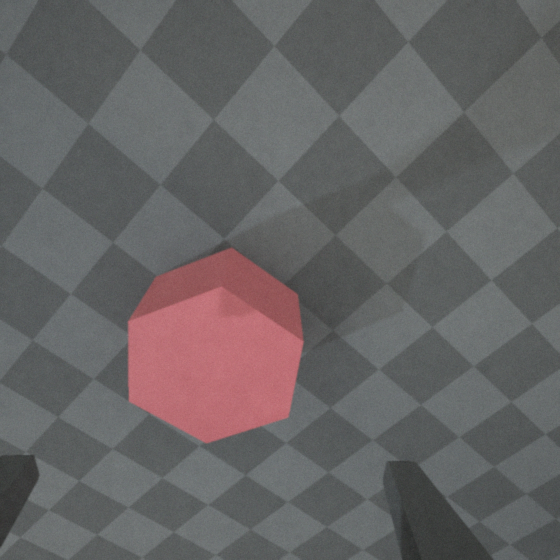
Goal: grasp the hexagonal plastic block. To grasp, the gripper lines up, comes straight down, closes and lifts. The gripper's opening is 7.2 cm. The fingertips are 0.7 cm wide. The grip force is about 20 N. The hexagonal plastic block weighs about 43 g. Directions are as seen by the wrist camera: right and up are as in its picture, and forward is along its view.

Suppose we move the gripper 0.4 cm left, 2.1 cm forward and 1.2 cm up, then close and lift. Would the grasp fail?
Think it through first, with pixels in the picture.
Open fingertips: (68, 382) and (347, 388)
Their height above the table: 3.2 cm
Way in: clear.
Between the pads: nothing. They close 0.5 cm short of it.
Answer: Yes.

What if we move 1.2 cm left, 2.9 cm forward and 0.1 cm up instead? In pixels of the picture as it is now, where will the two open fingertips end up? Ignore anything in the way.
(56, 413) and (317, 418)

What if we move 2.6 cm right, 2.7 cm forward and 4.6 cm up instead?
(191, 249) and (454, 258)
